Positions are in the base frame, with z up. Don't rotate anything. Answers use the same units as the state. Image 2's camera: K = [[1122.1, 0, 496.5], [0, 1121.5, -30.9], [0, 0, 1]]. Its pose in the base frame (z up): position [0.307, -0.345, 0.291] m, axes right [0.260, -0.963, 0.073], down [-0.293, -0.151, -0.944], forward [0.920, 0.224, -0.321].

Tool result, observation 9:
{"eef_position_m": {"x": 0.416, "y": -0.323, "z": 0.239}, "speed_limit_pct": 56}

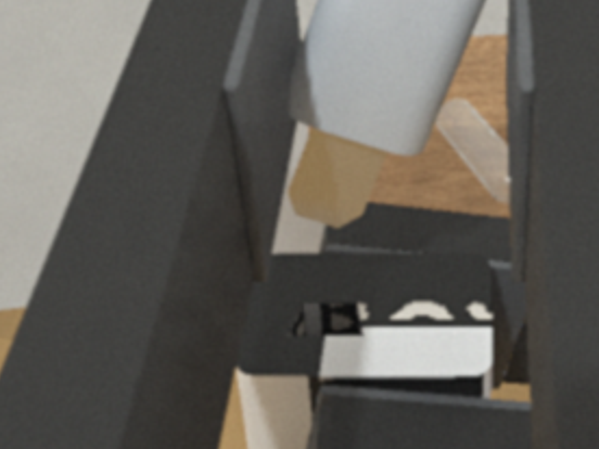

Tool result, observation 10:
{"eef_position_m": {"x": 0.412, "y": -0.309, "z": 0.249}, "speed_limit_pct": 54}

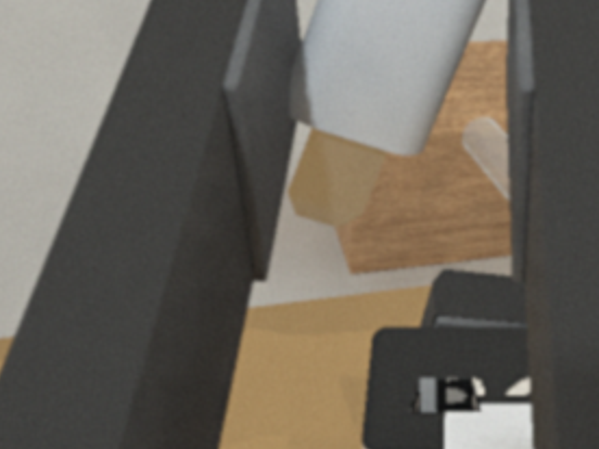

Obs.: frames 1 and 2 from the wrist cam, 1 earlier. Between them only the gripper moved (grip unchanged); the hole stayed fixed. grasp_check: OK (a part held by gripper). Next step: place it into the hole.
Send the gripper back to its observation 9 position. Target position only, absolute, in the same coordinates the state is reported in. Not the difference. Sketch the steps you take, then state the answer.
Now at {"x": 0.412, "y": -0.309, "z": 0.249}
Move by {"x": 0.004, "y": -0.014, "z": -0.010}
x: 0.412 + 0.004 = 0.416
y: -0.309 - 0.014 = -0.323
z: 0.249 - 0.010 = 0.239
So: {"x": 0.416, "y": -0.323, "z": 0.239}

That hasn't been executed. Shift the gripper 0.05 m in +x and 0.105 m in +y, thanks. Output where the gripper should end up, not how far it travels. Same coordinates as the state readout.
{"x": 0.462, "y": -0.204, "z": 0.249}
